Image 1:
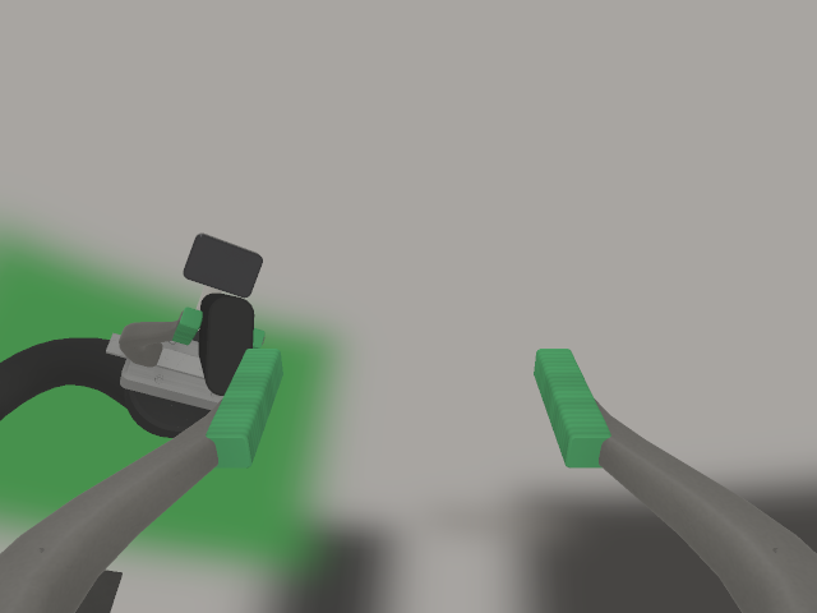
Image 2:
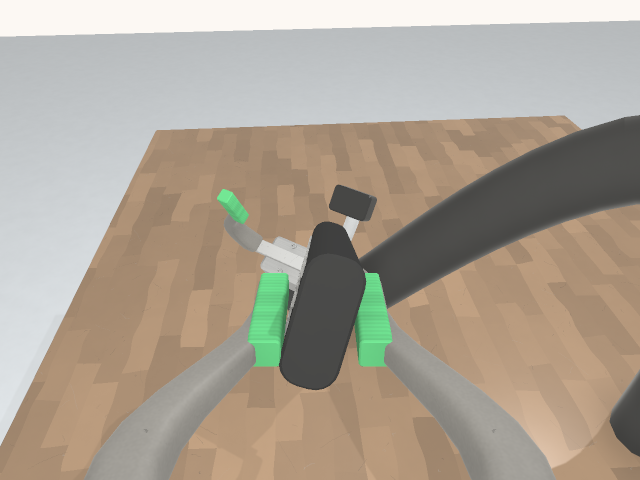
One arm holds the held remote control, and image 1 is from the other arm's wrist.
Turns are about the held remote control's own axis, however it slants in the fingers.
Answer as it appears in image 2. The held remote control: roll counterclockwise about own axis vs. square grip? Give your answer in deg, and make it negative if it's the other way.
-16
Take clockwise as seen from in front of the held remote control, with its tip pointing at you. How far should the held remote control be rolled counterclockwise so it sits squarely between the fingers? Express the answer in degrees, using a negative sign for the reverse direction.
-16
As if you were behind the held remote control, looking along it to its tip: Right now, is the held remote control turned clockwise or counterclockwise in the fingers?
clockwise
